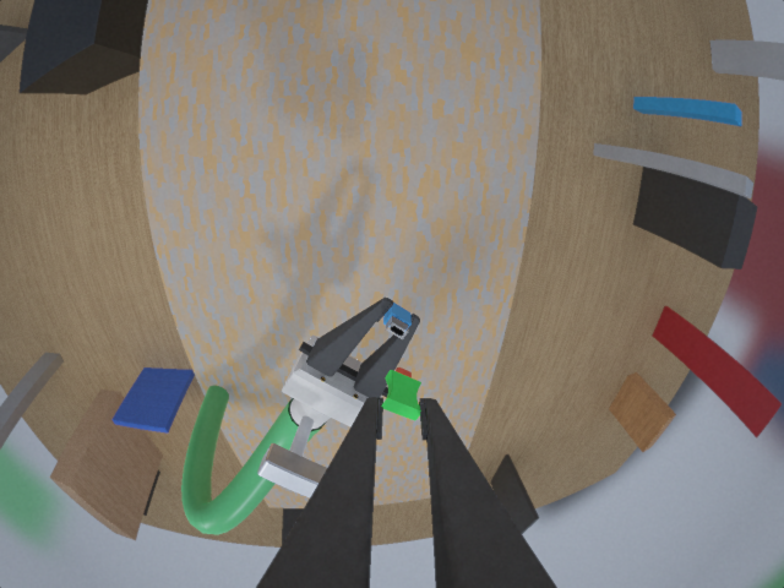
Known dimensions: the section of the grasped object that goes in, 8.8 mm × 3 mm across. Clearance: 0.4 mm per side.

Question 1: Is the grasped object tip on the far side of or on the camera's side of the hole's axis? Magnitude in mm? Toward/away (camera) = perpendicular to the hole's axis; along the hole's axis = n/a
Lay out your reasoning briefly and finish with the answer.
Tip at (403, 371), hole at (397, 331)
Gap along the axis ≈ 52.3 mm
Pushed straight in, it lands at (402, 323)
Its miss has a component of 7.6 px towards the camera
Scale that way ≈ 1.3 px/mm
Offset = 7.6 / 1.3 = 5.8 mm
So: 5.8 mm to the camera's side
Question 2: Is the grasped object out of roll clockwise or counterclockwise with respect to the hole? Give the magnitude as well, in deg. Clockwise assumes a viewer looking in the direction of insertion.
8° counterclockwise
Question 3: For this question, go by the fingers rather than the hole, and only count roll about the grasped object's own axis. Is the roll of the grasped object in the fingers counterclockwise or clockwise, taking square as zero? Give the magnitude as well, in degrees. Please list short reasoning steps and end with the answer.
Across its tip, its midline runs from (396, 368) to (410, 374)
Square in the fingers, that would run from (395, 370) to (411, 371)
So it's rolled about 24° clockwise
So: 24° clockwise
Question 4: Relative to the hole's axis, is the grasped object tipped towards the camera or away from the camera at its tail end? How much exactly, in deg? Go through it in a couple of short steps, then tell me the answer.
If it were straight, the grasped object would be seen about 38° from end-on
It's seen about 36° from end-on
Its tail end leans 38 - 36 = 2° towards the camera, so its tip points away from the camera
So: 2° towards
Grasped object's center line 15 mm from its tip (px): (402, 389)
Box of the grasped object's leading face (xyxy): [396, 367, 411, 375]
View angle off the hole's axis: 30°
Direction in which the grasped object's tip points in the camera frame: [0.06, -0.36, 0.93]
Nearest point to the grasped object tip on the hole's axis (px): (396, 380)
